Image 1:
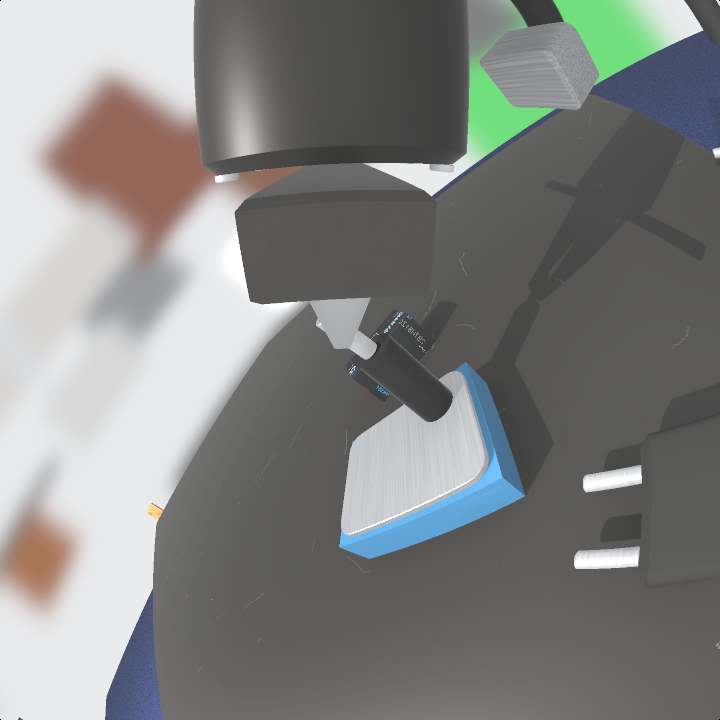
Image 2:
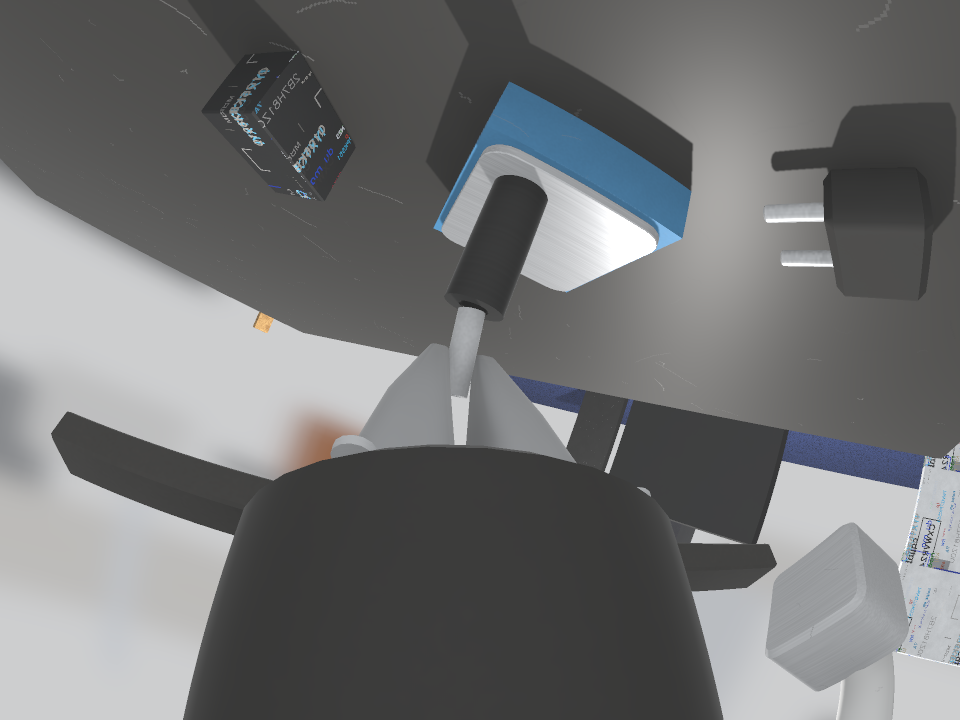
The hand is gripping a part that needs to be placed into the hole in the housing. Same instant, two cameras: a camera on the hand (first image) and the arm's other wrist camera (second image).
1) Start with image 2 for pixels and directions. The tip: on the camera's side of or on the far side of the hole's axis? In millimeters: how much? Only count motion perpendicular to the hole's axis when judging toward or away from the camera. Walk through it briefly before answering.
Image 2: tip at (471, 311), hole at (473, 307)
Image 1: tip at (369, 351), hole at (373, 350)
Let g be the gap along the axis, d the offset away from image 2's camera, and s the offset to the right in image 2
s ≈ -0.1 mm
In image 2 it looks 0.9 mm out along the axis: 0.96 g + 0.27 d = 0.9
In image 1 it looks 0.8 mm across the axis (down is positive): 0.96 d + 0.27 s = 0.8
Solving: g = 0.7 mm, d = 0.9 mm
=> far side, 0.9 mm
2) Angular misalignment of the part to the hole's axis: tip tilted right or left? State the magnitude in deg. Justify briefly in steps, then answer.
Tip at (471, 311)
10 mm back along its center line: (462, 353)
If it were straight, that would be at (455, 351)
The difference has a component of 7.0 px right
At about 4.46 px/mm, that's 7.0 / 4.46 = 1.6 mm
Its rear end leans asin(1.6 / 10) = 9° that way, so its tip points left
=> left, 9°
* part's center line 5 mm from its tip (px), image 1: (358, 342)
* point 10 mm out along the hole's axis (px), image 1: (350, 331)
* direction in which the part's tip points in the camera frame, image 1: [0.73, 0.51, 0.46]
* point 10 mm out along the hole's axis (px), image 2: (457, 348)
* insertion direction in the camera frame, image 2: [0.35, -0.92, 0.17]
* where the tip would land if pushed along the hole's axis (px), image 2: (472, 308)
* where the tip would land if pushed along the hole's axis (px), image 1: (371, 352)
